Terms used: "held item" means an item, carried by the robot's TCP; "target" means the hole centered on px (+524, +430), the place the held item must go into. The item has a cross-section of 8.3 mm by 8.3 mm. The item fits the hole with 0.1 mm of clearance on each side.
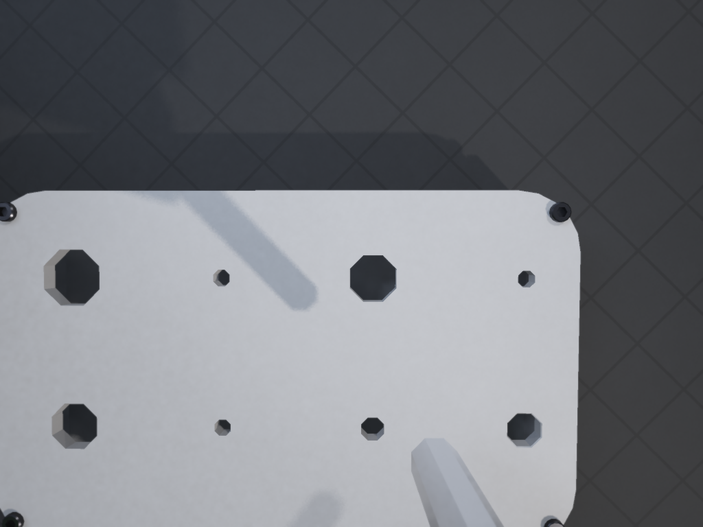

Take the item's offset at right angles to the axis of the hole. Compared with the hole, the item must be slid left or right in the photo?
Right
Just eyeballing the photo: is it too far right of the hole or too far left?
It's too far left.
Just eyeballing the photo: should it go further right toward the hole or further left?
It should go further right.
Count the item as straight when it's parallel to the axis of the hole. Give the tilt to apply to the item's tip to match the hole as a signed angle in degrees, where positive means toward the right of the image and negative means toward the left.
+2.6°
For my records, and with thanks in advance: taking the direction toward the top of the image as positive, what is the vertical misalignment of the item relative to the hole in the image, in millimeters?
+8.2 mm
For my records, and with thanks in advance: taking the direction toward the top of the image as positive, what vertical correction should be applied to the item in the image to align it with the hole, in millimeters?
-8.2 mm
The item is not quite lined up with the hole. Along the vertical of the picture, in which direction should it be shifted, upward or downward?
Downward
